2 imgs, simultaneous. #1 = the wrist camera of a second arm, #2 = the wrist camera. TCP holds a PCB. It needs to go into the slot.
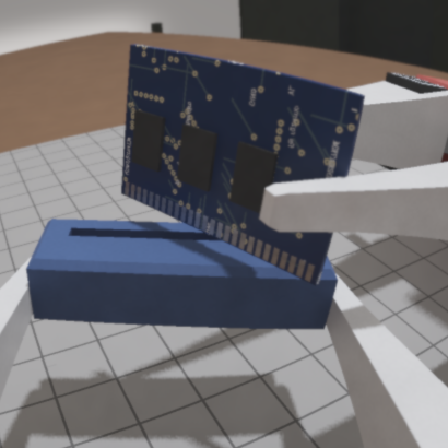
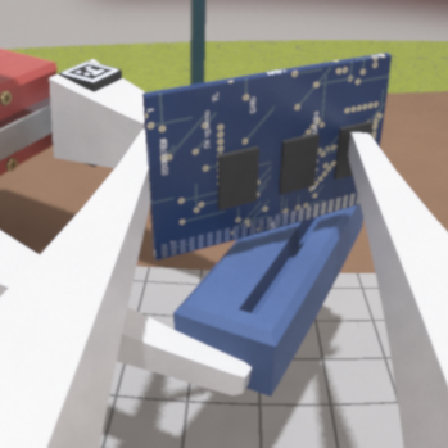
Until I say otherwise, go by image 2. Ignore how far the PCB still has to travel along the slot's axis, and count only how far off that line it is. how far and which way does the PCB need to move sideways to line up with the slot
6.3 mm right
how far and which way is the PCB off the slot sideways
6.3 mm left
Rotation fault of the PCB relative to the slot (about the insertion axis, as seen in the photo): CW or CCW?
CW
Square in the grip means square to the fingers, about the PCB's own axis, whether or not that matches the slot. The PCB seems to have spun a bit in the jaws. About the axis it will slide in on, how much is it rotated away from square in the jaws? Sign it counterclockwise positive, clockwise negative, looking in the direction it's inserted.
26°
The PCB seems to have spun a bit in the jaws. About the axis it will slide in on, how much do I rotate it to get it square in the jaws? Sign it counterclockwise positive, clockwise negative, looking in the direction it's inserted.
-26°
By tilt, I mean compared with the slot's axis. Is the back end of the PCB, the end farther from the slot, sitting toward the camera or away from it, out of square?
Toward the camera
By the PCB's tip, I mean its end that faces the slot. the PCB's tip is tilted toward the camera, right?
no
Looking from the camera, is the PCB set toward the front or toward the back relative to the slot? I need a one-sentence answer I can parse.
It is set toward the front.
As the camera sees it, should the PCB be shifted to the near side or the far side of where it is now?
the far side
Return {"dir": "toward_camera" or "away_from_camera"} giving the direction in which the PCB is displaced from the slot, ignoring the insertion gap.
{"dir": "toward_camera"}
